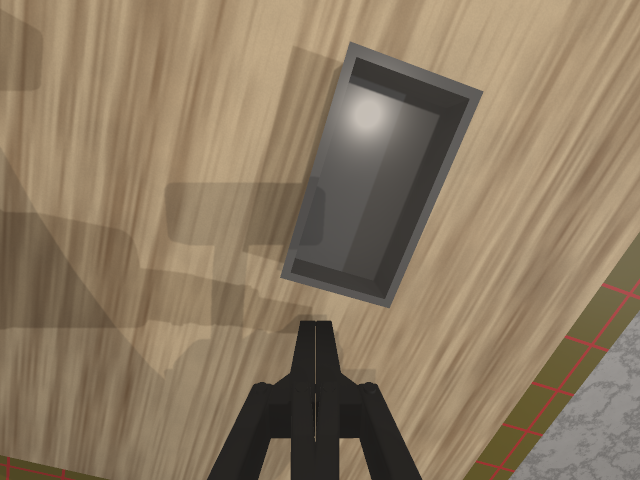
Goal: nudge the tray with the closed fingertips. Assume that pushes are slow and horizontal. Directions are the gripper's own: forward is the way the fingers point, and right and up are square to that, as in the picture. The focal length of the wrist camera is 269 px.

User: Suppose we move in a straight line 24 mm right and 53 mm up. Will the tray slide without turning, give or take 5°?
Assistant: No

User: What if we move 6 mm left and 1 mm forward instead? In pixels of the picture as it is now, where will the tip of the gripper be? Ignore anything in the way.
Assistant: (305, 333)
